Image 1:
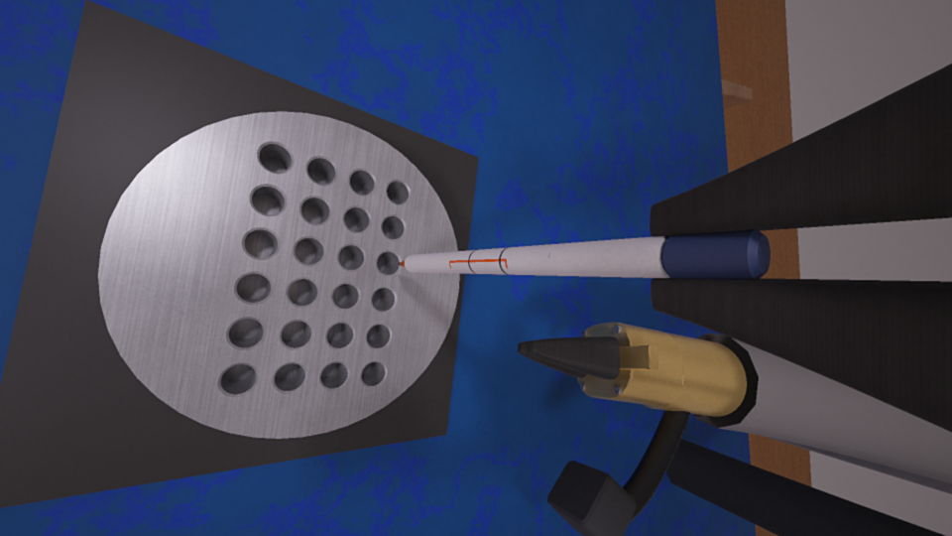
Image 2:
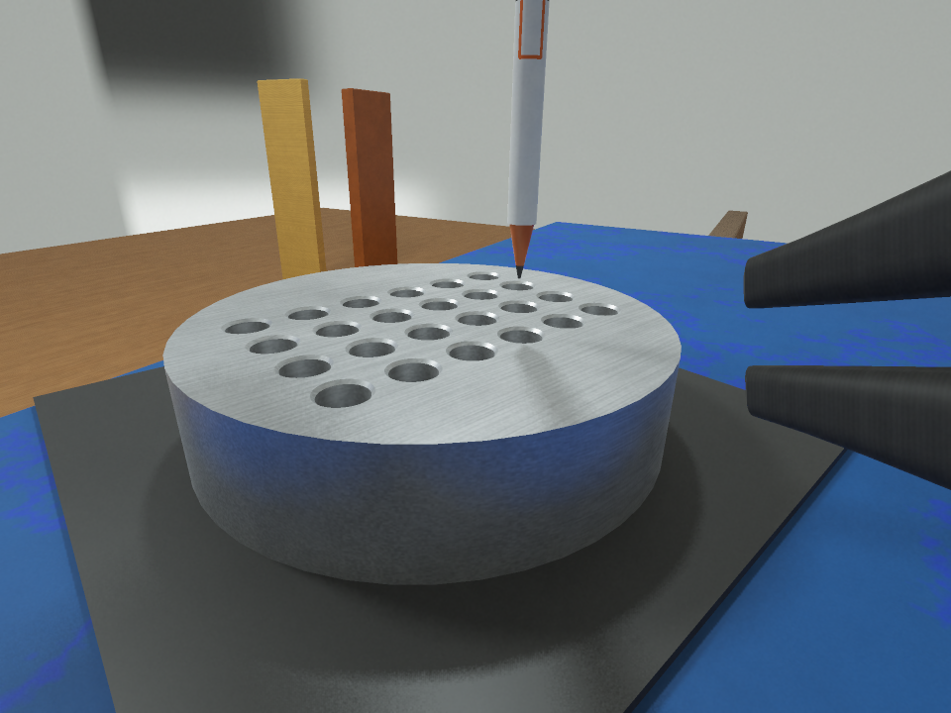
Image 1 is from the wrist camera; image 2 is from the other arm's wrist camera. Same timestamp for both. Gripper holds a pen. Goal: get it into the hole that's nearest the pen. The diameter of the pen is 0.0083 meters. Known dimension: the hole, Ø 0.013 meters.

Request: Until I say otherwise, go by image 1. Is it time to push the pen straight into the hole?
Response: Yes. It's lined up and straight, so push it straight in.
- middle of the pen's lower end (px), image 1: (399, 263)
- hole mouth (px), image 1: (389, 263)
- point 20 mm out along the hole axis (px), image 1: (403, 262)
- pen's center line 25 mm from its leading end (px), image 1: (421, 263)
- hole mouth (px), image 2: (521, 334)
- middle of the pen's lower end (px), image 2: (519, 278)
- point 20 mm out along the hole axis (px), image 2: (524, 270)
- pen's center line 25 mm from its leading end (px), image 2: (523, 190)
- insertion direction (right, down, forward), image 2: [-0.02, 0.92, 0.38]
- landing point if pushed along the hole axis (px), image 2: (516, 333)
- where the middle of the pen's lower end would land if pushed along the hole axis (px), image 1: (386, 264)
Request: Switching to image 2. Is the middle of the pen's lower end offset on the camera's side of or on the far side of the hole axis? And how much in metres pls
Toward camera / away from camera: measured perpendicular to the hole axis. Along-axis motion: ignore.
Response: 0.0004 m to the far side
